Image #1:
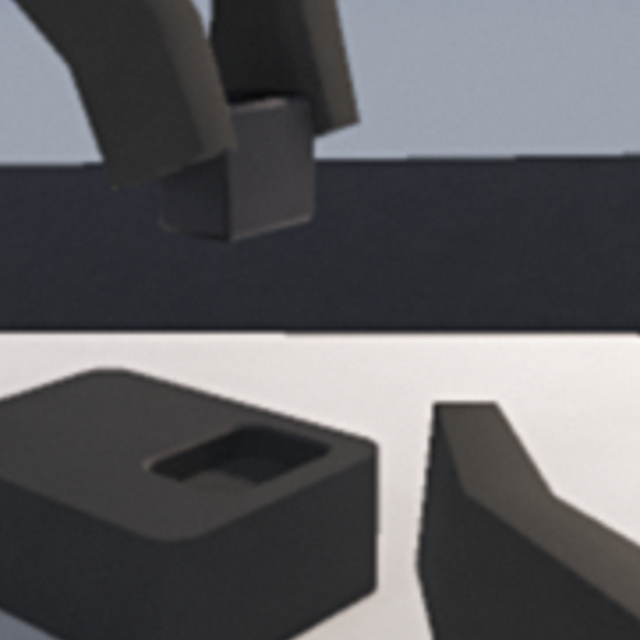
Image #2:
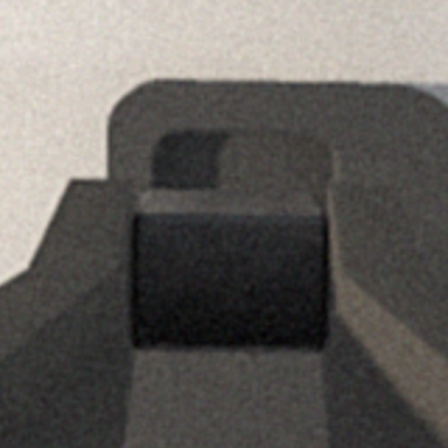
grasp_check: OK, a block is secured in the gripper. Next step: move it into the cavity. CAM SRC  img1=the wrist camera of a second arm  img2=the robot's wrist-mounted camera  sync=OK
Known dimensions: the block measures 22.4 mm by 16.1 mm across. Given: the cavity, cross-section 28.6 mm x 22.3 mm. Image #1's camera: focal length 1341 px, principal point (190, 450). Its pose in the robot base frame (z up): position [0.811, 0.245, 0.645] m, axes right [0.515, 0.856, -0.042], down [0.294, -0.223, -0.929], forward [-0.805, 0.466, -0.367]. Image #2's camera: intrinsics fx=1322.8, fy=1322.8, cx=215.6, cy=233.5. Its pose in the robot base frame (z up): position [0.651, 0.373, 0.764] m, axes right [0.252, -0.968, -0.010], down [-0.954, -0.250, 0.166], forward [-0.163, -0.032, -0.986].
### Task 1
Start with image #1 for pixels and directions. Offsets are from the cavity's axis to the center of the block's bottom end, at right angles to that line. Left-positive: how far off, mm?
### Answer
-1.4 mm
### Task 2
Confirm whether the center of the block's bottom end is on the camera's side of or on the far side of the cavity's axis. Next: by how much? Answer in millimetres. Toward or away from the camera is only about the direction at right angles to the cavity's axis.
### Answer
Far side, 2.0 mm
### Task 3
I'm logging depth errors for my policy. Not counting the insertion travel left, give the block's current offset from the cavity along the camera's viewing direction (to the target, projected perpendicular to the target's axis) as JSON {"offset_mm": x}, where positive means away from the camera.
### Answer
{"offset_mm": 2.0}
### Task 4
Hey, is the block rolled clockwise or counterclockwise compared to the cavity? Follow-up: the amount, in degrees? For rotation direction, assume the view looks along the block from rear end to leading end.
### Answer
0 deg
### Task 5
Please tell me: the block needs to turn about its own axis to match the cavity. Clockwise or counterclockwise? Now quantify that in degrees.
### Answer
0 deg
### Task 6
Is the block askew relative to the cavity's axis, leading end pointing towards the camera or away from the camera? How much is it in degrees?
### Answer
0 deg
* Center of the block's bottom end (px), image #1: (239, 225)
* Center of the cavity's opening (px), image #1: (238, 456)
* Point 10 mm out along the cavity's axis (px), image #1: (236, 404)
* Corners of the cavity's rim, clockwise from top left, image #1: (137, 464), (247, 421), (337, 448), (228, 496)
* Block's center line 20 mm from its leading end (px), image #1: (235, 104)
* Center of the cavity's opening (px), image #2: (244, 203)
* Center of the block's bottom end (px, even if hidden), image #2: (228, 252)
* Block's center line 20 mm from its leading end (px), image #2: (229, 283)
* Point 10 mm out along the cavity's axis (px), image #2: (244, 213)
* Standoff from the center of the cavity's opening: 41.5 mm
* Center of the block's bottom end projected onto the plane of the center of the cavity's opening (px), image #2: (228, 205)
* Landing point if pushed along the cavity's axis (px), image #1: (246, 452)
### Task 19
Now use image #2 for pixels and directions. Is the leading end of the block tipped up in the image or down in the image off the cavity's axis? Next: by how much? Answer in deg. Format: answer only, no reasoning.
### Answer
0 deg
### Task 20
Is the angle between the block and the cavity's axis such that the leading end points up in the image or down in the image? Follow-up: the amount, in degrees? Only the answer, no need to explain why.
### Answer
0 deg
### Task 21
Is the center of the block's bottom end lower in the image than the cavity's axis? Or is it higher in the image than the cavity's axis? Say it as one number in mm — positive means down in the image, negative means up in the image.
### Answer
0.3
